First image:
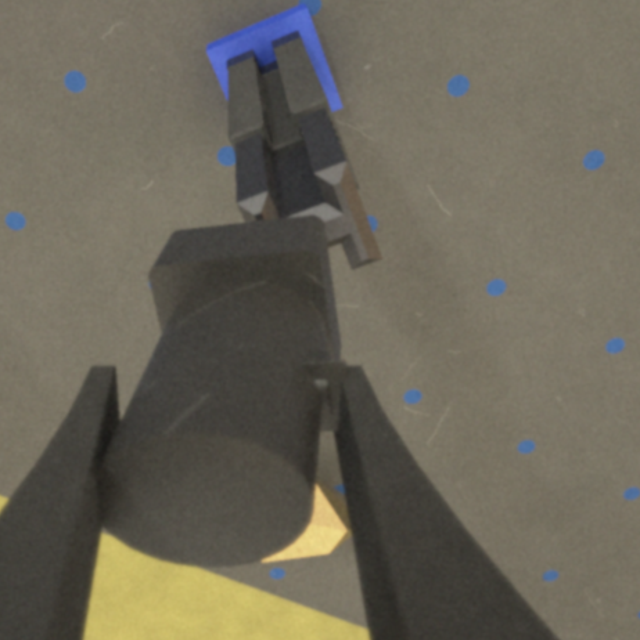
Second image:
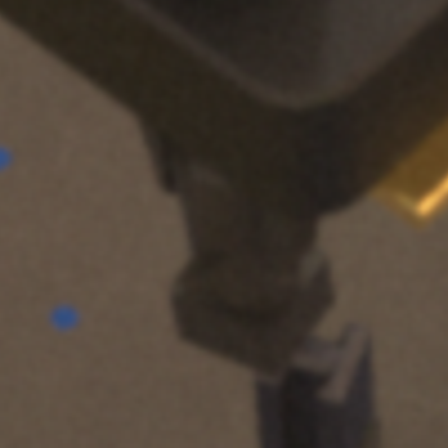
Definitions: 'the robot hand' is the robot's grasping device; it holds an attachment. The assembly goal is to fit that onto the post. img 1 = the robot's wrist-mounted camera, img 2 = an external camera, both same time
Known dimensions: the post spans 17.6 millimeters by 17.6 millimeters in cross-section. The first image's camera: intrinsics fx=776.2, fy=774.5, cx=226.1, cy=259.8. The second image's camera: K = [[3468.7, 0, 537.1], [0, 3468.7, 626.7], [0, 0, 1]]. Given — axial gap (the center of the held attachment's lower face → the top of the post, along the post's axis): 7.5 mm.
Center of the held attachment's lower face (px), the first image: [256, 292]
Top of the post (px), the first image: [312, 237]
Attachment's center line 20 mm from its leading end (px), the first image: [237, 364]
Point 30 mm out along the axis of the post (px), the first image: [337, 345]
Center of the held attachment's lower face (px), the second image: [257, 318]
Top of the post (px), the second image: [312, 347]
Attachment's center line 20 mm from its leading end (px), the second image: [243, 246]
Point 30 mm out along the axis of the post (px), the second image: [306, 256]
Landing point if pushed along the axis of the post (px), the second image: [259, 340]
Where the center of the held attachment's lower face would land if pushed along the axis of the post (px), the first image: [255, 269]
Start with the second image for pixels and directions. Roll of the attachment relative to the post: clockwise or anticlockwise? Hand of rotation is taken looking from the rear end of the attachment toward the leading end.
Clockwise
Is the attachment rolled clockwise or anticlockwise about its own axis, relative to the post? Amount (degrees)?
12 deg clockwise
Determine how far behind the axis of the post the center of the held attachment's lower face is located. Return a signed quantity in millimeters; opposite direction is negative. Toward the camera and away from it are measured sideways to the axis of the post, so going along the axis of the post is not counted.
2.3
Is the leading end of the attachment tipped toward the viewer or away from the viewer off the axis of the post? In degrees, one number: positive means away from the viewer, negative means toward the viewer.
-8
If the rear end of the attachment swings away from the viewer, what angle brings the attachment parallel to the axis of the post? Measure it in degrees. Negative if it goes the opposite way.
-8
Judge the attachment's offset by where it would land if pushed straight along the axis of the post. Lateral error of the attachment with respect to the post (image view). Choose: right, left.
Left
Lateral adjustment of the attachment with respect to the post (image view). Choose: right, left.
Right
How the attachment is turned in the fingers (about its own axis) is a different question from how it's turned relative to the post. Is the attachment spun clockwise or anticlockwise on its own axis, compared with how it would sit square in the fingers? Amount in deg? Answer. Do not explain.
10 deg anticlockwise
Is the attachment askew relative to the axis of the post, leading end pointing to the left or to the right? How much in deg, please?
4 deg right
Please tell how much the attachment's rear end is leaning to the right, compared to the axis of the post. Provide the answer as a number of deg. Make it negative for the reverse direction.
-4
